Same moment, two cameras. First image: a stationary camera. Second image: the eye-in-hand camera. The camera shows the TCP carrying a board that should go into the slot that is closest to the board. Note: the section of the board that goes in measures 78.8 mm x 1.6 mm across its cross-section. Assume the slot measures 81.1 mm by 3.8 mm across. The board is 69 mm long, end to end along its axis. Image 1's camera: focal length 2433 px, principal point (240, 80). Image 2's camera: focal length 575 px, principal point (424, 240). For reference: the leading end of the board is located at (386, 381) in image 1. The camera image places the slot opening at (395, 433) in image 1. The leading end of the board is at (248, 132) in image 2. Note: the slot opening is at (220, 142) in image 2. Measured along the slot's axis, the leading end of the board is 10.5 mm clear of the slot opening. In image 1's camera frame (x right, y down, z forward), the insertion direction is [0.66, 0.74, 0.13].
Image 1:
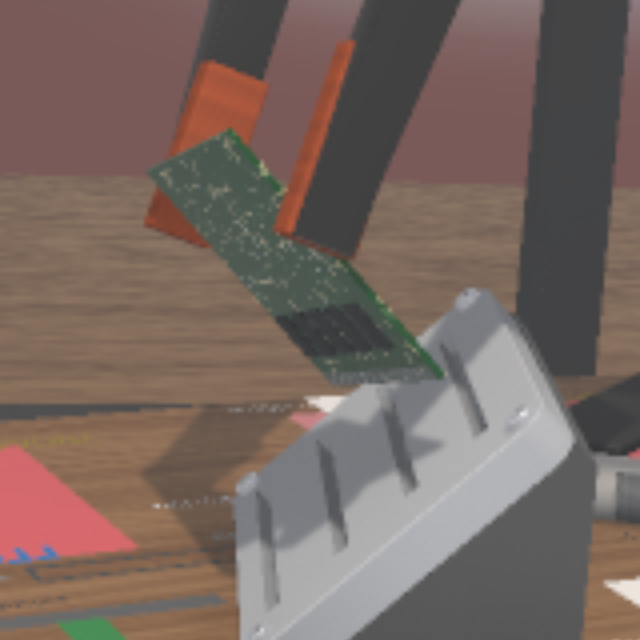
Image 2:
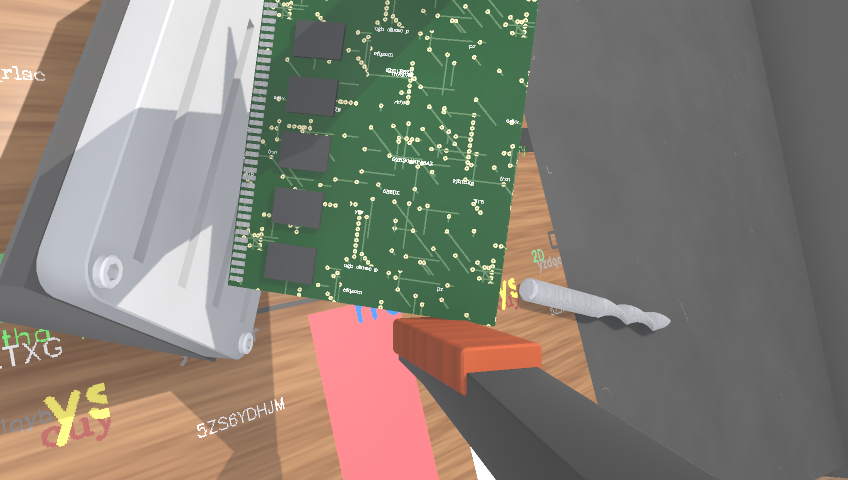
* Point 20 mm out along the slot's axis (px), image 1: (337, 368)
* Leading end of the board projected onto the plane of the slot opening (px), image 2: (209, 130)
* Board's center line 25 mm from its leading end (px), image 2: (341, 143)
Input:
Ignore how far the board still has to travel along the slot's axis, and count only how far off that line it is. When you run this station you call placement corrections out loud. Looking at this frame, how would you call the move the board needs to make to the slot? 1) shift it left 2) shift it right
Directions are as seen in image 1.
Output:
1
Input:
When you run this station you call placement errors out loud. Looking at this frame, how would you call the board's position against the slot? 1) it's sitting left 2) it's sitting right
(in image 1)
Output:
2
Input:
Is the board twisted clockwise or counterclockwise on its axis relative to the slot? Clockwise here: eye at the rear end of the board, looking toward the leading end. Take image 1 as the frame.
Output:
Counterclockwise
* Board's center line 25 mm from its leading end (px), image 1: (313, 297)
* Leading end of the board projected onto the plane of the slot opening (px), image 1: (416, 415)
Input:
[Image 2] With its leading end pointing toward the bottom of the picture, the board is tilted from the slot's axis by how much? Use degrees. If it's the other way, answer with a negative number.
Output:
-4
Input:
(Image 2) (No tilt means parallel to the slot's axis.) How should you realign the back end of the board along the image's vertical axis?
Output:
Tilt it up
